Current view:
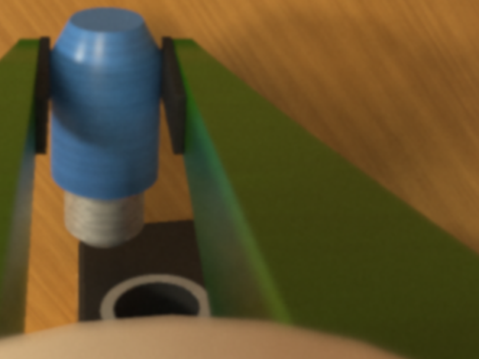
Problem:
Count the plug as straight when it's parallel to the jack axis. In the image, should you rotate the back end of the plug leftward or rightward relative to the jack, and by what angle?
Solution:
Leftward, 5°
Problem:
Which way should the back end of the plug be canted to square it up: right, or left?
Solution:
It should be canted left.
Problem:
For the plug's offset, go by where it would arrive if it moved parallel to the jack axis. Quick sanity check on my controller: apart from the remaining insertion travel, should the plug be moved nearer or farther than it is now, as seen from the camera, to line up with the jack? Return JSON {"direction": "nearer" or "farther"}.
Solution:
{"direction": "nearer"}
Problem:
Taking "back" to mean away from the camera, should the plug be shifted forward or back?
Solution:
forward
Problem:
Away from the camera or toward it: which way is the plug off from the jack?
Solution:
away
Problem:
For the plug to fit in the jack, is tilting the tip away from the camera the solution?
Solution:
No
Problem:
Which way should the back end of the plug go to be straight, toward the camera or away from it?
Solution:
Away from the camera, by 2°.
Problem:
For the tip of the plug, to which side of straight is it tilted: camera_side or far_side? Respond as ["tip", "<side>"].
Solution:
["tip", "far_side"]
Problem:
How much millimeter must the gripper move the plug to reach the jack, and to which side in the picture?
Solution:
9 mm to the right
